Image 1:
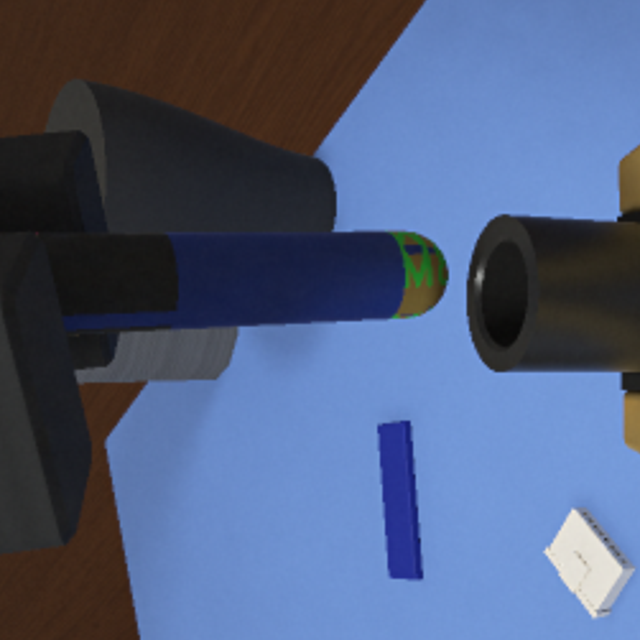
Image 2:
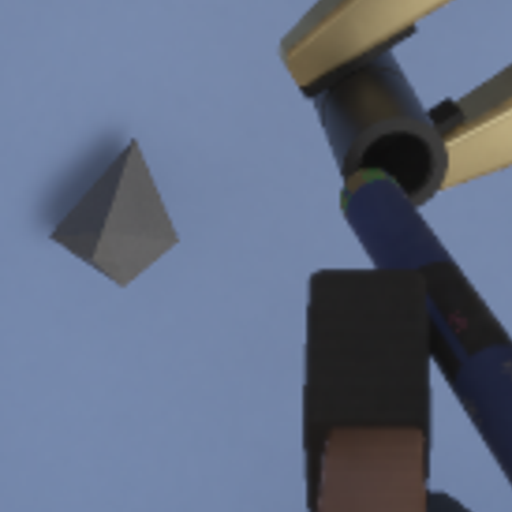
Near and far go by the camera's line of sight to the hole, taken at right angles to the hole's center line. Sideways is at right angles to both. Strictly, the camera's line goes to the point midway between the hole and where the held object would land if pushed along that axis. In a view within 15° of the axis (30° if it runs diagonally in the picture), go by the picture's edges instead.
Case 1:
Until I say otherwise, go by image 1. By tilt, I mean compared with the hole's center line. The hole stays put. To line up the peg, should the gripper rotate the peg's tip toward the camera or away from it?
Rotate the tip 6.1° toward the camera.
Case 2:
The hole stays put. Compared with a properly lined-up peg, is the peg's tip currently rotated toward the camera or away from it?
The tip is rotated 6.1° away from the camera.
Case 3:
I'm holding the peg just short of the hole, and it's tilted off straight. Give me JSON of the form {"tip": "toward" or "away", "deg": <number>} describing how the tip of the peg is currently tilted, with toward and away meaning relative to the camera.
{"tip": "away", "deg": 6.1}
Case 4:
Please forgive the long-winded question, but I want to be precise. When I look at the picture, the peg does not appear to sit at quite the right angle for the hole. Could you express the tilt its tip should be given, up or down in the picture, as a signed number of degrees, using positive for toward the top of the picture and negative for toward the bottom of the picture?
-3.2°
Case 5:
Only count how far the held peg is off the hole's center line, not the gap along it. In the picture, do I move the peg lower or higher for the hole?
Move it lower in the picture.
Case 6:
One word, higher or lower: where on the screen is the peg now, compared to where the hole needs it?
higher
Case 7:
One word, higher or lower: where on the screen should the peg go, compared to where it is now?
lower
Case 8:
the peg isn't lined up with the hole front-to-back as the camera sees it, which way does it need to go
forward, toward the camera
